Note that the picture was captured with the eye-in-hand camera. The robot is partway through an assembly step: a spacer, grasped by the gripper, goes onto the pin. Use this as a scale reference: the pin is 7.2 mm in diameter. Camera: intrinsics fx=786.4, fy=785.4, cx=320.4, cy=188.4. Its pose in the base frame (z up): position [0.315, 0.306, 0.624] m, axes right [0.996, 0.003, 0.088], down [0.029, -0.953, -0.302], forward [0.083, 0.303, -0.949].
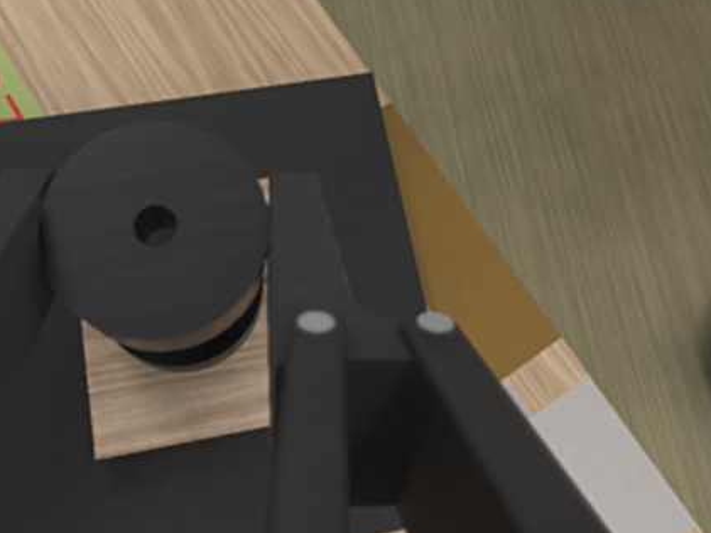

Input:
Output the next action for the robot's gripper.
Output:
It's lined up and straight, so guide it straight on.
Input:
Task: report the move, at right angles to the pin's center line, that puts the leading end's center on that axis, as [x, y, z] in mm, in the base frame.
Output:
[0.0, 0.0, 0.0]
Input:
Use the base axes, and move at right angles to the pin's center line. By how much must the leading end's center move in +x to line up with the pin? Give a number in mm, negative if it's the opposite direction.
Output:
0
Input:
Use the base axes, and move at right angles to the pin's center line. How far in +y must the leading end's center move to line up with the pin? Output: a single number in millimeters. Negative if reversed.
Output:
0
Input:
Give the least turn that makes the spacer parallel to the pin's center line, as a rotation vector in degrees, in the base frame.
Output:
[0, 0, 0]
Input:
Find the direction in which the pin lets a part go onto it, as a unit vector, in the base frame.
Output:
[0.00, 0.00, -1.00]
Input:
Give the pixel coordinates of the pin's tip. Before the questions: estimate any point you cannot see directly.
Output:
[165, 248]
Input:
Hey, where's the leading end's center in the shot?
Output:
[165, 248]
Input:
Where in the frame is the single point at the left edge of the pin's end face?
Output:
[146, 248]
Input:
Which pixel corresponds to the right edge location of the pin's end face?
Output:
[183, 248]
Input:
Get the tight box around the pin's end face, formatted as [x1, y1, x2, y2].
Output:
[146, 230, 183, 266]
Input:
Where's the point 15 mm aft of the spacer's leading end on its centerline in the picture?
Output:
[156, 228]
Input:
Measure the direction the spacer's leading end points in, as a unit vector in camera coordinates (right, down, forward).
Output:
[-0.09, 0.30, 0.95]
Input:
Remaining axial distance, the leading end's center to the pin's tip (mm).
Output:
Unclear from nearly end-on: probably 0 to 14 mm. A side view would settle it.
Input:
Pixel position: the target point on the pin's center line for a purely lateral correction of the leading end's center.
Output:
[165, 248]
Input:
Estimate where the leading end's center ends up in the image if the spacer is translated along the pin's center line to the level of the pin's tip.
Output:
[165, 248]
